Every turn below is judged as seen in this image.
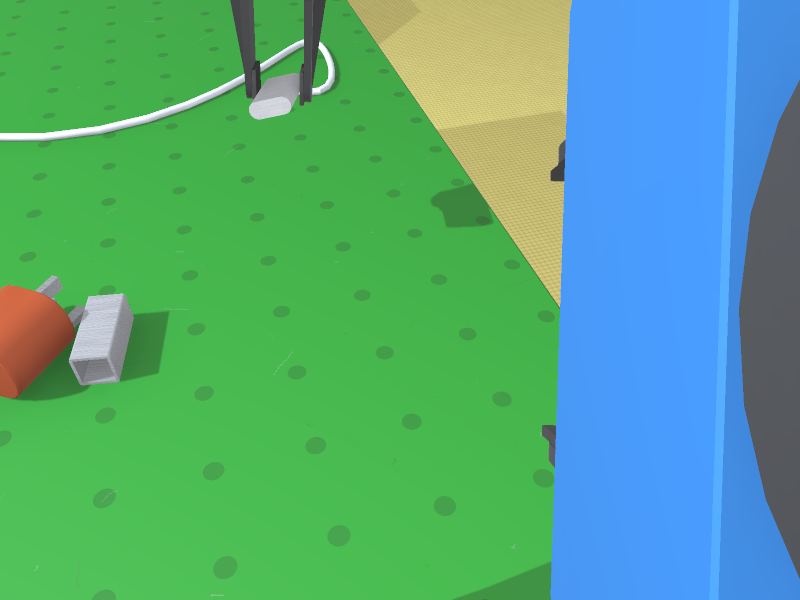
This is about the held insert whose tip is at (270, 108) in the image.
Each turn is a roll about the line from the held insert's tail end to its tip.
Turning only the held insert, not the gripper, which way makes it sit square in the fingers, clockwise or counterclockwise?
clockwise
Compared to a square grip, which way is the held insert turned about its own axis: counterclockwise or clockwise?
counterclockwise
